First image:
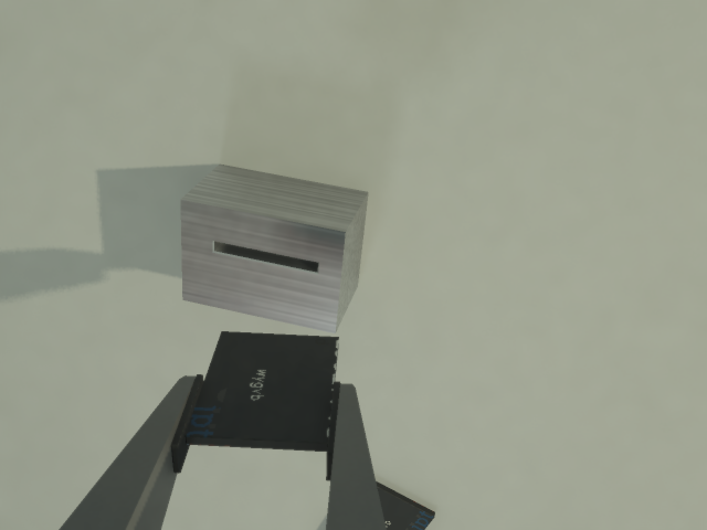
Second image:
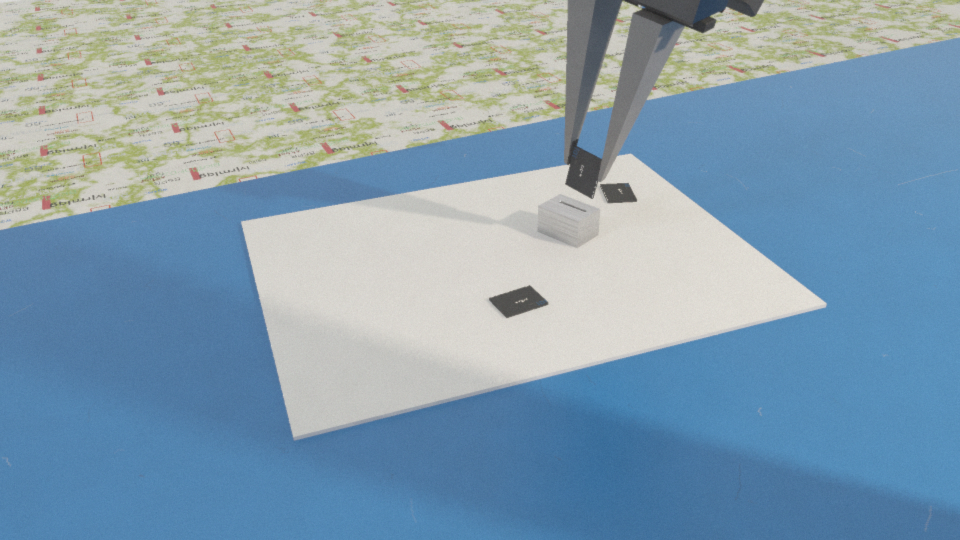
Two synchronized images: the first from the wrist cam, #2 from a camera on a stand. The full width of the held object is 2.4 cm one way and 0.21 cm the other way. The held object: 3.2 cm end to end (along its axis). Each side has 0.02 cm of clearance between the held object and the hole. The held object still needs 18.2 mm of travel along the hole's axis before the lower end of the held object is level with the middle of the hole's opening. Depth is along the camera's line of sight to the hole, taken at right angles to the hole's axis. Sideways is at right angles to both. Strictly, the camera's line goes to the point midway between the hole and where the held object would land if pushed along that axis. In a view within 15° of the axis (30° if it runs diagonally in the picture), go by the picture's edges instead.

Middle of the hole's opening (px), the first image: [264, 257]
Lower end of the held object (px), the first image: [280, 337]
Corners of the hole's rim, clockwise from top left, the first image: [213, 242], [317, 263], [317, 273], [213, 251]
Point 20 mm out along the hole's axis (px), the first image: [231, 303]
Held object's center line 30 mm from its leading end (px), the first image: [258, 436]
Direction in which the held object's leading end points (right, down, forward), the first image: [0.04, -0.47, 0.88]
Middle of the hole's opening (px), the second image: [572, 206]
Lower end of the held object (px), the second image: [579, 191]
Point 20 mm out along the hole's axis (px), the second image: [574, 182]
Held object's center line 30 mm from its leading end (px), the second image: [588, 155]
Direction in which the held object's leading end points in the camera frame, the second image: [-0.14, 0.77, 0.62]
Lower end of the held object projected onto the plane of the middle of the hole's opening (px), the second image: [577, 213]
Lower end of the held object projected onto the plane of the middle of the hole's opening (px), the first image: [306, 293]
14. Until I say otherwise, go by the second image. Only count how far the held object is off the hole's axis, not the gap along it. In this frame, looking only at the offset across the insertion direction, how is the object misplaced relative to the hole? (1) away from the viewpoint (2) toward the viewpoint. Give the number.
2
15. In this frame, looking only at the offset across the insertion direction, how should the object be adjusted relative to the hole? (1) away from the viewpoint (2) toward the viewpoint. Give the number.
1
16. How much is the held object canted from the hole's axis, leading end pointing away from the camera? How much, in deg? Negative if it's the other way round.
6
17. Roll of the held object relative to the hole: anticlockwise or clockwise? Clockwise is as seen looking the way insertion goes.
Anticlockwise
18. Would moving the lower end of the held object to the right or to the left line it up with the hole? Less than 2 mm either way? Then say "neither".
Left
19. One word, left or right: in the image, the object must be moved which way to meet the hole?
left
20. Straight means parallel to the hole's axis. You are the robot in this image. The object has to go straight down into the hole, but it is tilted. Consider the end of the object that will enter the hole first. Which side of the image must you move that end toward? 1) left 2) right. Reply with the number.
2
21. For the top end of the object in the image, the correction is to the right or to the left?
left
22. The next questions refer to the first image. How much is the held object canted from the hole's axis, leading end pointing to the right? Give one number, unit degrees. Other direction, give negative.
-10
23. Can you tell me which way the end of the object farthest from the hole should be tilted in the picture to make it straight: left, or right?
Left
